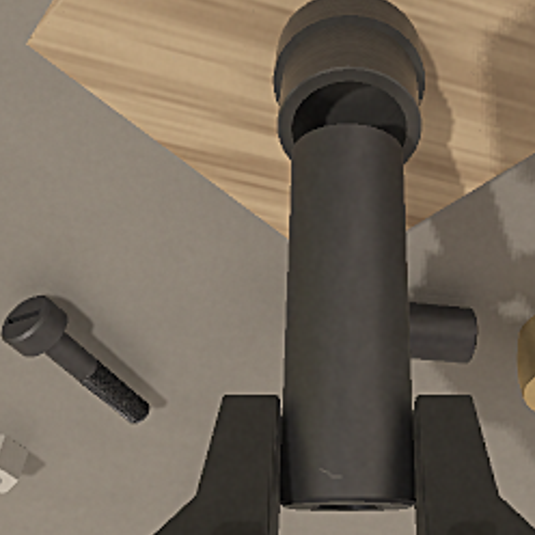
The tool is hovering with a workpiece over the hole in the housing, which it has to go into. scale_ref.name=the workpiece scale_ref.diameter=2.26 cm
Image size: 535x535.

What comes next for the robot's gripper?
Tilt the workpiece's tail end 20 degrees to the near side, pivoting on its tip. Move the workpiece 1.0 mm to the near side. Then guide it straight in.
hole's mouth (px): (349, 131)
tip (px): (347, 155)
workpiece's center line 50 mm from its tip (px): (347, 401)
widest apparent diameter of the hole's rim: 115 px
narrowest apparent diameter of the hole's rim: 94 px
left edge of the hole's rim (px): (291, 131)
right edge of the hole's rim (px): (407, 131)
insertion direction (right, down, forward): [0.00, -0.73, 0.69]
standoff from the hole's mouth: 6.9 mm
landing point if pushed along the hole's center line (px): (347, 135)
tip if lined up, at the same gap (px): (349, 151)
